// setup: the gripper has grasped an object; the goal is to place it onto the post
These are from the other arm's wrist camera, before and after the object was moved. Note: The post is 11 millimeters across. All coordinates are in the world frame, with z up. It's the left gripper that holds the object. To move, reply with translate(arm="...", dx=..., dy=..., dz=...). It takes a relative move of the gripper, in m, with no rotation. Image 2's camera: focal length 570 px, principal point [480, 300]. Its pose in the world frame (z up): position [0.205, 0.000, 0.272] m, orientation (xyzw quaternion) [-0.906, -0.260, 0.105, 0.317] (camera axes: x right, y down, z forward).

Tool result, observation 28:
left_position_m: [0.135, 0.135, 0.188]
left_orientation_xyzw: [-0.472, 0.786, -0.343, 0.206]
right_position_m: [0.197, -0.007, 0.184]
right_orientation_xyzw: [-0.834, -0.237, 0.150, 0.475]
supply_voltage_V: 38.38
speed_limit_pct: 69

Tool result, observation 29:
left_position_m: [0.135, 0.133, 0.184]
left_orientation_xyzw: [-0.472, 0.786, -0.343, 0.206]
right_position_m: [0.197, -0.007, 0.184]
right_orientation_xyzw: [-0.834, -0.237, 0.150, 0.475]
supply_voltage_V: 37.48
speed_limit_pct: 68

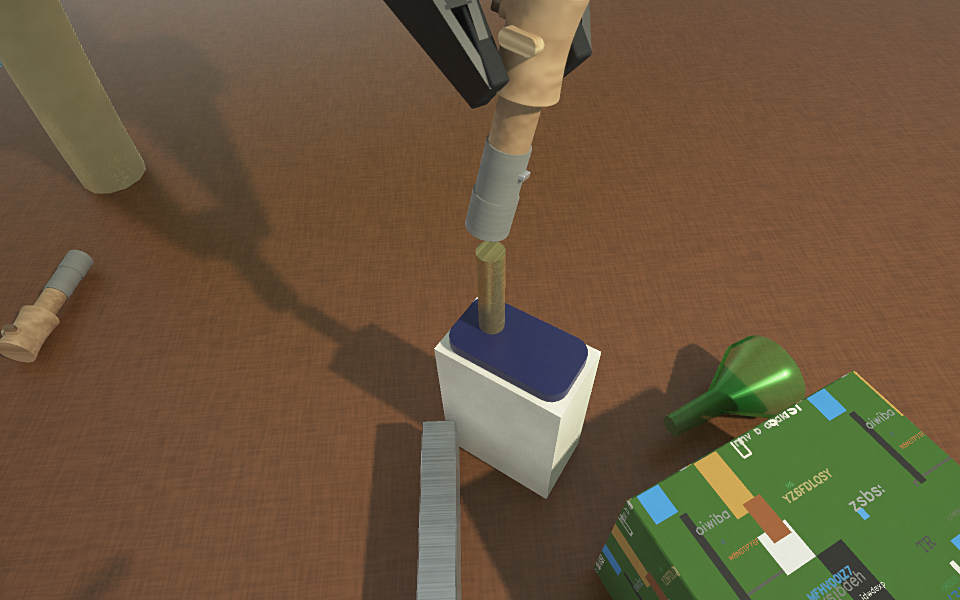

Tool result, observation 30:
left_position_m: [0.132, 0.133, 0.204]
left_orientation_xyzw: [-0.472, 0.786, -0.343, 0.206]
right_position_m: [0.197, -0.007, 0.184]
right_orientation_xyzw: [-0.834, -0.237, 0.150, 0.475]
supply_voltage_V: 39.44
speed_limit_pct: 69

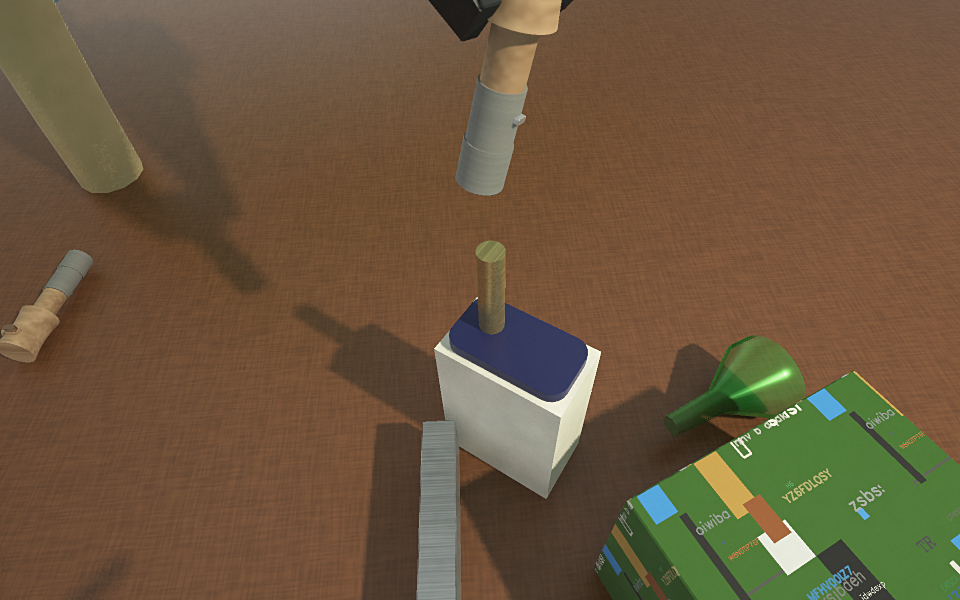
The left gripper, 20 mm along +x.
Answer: translate(arm="left", dx=0.020, dy=0.000, dz=0.000)
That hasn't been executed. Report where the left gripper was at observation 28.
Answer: [0.135, 0.135, 0.188]
